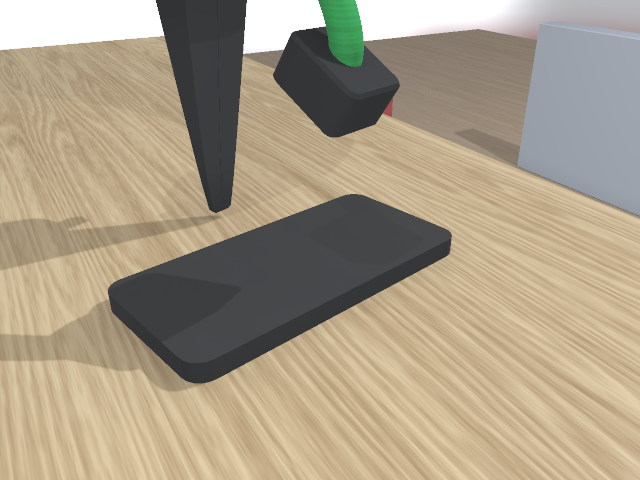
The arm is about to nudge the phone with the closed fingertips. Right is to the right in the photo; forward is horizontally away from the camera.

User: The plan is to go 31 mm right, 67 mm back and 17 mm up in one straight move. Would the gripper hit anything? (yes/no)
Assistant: no
